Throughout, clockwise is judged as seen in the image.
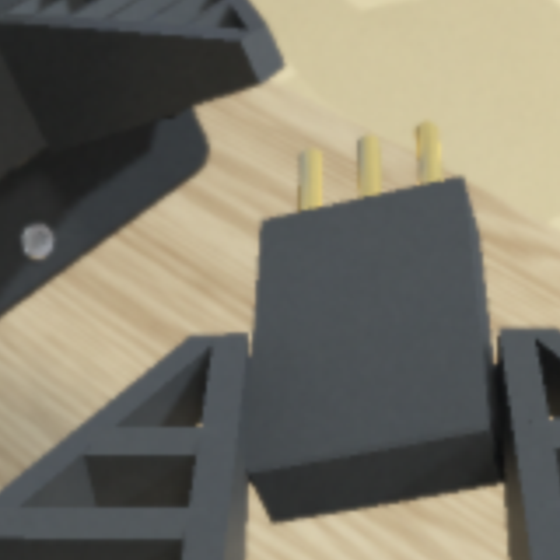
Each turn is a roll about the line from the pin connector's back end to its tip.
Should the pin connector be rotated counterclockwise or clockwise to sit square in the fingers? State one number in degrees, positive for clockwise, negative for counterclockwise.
14

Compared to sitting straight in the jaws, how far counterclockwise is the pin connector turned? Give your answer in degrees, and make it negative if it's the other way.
14
